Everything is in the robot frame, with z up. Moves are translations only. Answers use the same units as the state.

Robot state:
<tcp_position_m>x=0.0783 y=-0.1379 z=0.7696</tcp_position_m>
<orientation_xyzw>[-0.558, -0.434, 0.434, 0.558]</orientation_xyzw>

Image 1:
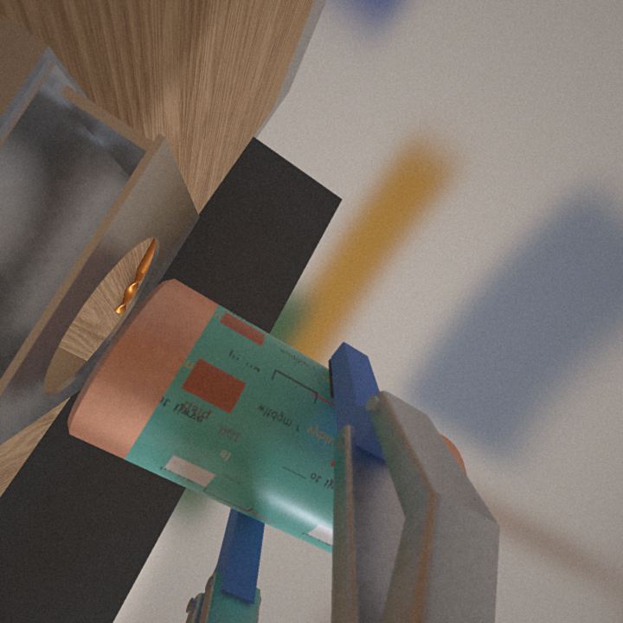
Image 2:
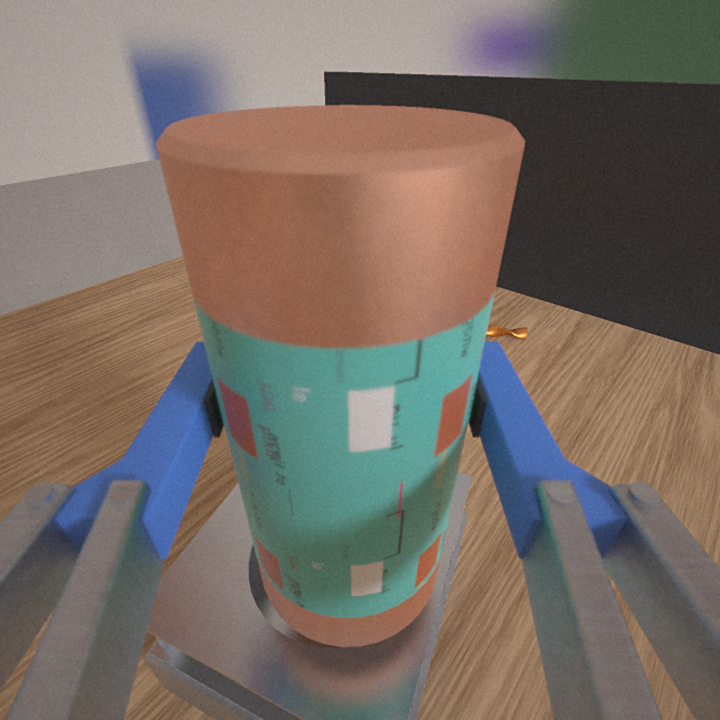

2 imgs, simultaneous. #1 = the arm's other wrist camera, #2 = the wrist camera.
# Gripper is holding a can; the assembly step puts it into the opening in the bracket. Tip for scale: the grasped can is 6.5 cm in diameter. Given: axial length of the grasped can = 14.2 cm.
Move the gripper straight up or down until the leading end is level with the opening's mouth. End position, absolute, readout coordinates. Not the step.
x=0.0783 y=-0.1379 z=0.7579
